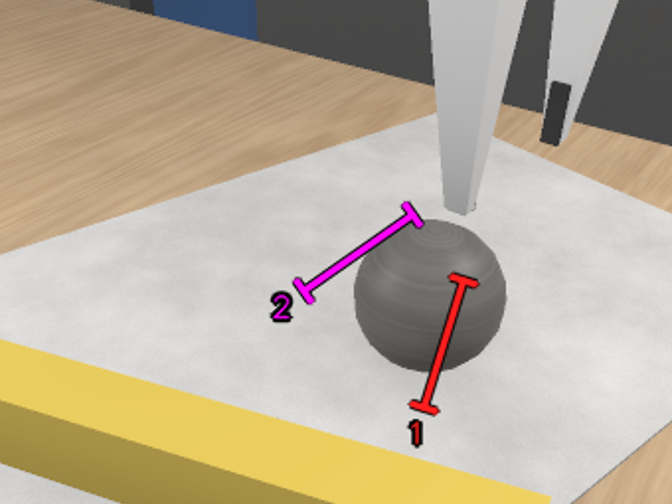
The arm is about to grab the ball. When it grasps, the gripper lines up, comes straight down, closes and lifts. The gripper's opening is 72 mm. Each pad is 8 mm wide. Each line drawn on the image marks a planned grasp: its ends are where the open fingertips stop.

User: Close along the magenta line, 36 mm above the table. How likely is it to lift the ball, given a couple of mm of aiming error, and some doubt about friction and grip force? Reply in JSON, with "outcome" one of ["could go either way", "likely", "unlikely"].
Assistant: {"outcome": "unlikely"}
